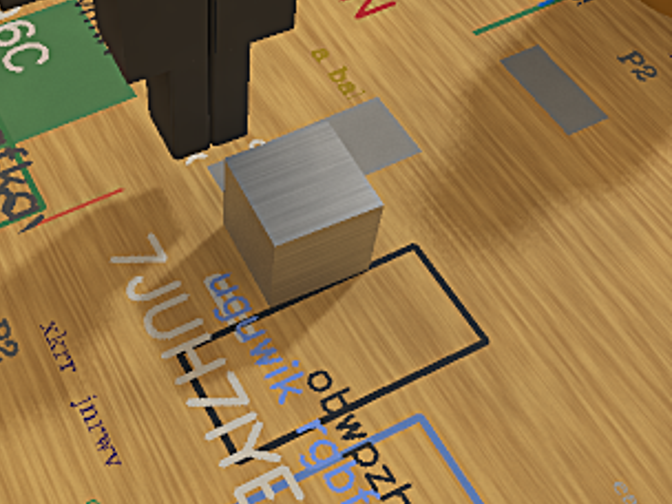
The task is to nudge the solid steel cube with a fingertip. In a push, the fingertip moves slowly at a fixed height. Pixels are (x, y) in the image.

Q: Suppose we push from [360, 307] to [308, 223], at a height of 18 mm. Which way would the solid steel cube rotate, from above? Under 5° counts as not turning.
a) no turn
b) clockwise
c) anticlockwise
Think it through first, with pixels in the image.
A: In the image, it goes mostly up.
The center of mass is at [298, 215]. Projected to the push's height, it's at [299, 210].
The push's line passes through the center of mass.
Pushing up, through the center of mass, slides it with almost no turn.
Answer: a
